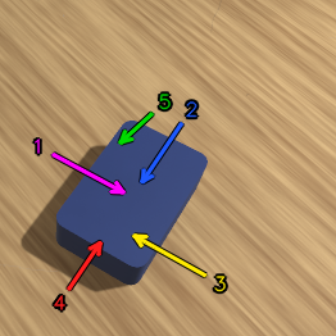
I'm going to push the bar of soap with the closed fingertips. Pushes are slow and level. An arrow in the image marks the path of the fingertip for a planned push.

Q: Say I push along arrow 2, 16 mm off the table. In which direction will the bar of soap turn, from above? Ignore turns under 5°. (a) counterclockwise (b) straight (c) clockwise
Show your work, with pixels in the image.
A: The push goes from [181, 124] to [142, 181].
In the image, it goes mostly down.
The center of mass is at [131, 199].
The push's line passes through the center of mass.
Pushing down, through the center of mass, slides it with almost no turn.
Answer: b
